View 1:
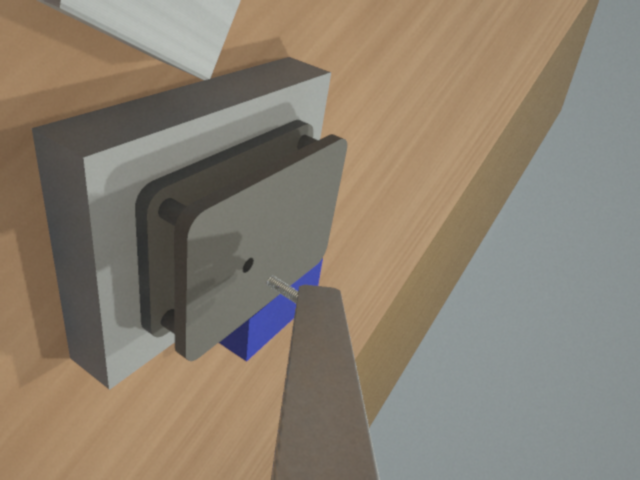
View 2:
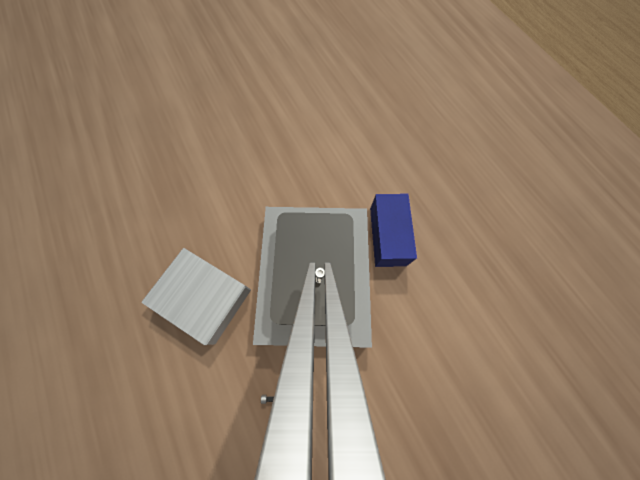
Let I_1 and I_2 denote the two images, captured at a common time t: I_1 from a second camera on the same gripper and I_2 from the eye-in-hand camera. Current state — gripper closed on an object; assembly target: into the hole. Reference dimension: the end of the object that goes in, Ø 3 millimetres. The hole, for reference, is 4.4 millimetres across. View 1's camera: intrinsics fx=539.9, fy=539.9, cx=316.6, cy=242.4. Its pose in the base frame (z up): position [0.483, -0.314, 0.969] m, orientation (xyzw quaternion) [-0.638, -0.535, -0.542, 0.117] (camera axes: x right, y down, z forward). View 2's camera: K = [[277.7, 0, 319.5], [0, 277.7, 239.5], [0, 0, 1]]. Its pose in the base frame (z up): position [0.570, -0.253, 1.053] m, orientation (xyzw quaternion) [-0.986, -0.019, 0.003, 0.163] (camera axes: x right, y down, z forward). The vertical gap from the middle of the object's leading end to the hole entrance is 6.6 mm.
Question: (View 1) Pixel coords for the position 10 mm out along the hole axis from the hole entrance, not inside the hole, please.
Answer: [279, 283]

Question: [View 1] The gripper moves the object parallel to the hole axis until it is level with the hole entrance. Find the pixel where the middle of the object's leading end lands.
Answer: [249, 268]

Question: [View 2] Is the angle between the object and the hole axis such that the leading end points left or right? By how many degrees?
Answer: 2° left

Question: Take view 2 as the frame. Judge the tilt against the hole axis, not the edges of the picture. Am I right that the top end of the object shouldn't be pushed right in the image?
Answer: Yes

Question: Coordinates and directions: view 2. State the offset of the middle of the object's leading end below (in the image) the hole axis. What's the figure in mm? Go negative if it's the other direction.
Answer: -0.6

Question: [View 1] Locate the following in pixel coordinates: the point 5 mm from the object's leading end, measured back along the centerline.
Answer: [285, 290]

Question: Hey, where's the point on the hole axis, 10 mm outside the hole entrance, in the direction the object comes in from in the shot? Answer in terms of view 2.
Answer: [316, 280]

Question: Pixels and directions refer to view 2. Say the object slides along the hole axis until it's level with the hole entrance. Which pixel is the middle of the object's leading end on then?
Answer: [318, 282]

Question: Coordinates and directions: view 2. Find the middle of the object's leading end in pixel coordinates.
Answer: [318, 280]

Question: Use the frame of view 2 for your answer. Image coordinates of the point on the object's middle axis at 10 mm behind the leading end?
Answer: [319, 276]

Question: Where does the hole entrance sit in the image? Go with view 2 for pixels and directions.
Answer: [316, 283]

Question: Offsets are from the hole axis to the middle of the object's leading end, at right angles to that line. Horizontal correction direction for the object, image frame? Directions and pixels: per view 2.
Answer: left

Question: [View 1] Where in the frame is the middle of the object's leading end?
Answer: [269, 280]

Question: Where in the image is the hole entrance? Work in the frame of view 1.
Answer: [248, 265]
